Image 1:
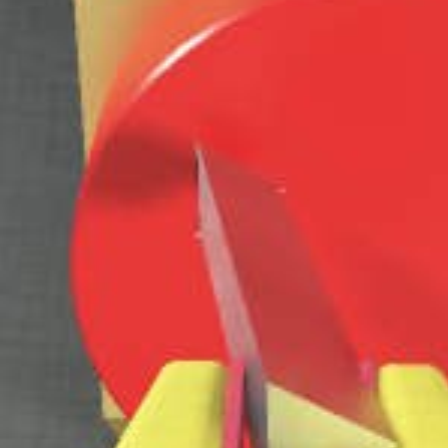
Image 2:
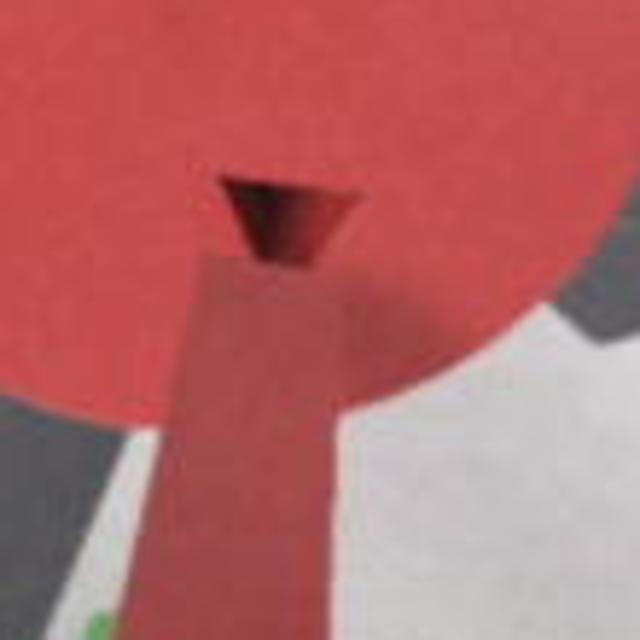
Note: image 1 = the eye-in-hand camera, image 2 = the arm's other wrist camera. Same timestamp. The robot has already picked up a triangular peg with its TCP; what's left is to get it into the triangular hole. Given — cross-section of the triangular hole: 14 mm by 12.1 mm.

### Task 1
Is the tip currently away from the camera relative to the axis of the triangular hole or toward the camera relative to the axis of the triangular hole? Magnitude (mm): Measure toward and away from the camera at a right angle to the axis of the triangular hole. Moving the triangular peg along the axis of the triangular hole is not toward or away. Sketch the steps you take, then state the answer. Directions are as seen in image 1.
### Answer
Image 1: tip at [224, 185], triangular hole at [225, 190]
Image 2: tip at [268, 302], triangular hole at [287, 227]
Let g be the gap along the axis, d the offset away from image 1's camera, and s the offset to the right in image 1
s ≈ -0.1 mm
In image 1 it looks -0.7 mm out along the axis: 0.39 g + 0.92 d = -0.7
In image 2 it looks 5.9 mm out along the axis: 0.39 g - 0.59 d - 0.71 s = 5.9
Solving: g = 8.4 mm, d = -4.3 mm
Answer: toward, 4.3 mm

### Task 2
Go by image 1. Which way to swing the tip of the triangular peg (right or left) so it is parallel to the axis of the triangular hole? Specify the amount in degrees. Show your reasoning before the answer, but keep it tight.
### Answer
Tip at [224, 185]
50 mm back along its center line: [266, 313]
If it were straight, that would be at [224, 369]
The difference has a component of 42.3 px right
At about 9.52 px/mm, that's 42.3 / 9.52 = 4.4 mm
Its rear end leans asin(4.4 / 50) = 5° that way, so its tip points left
Answer: right, 5°

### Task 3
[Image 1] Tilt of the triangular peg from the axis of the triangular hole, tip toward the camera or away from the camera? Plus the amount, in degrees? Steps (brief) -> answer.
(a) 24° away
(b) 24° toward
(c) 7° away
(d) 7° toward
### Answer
If it were straight, the triangular peg would be seen about 23° from end-on
It's seen about 16° from end-on
Its rear end leans 23 - 16 = 7° toward the camera, so its tip points away from the camera
Answer: c

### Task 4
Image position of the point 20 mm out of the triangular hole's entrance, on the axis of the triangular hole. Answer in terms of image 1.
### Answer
[225, 249]

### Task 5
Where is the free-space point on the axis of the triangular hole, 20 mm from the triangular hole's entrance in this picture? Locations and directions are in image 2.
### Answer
[310, 326]

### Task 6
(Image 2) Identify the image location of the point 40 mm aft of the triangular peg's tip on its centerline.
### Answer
[226, 611]

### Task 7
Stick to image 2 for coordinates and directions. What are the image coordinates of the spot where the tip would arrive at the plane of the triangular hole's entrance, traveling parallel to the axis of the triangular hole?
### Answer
[260, 262]

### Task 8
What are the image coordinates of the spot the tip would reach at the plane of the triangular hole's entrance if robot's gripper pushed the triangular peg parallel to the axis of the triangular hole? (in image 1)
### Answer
[224, 163]
